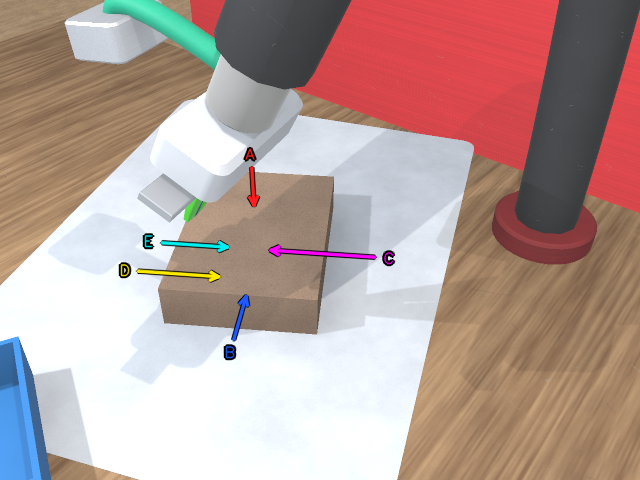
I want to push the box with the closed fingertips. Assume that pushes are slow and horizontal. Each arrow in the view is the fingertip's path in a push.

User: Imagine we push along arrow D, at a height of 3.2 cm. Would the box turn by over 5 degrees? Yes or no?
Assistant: Yes
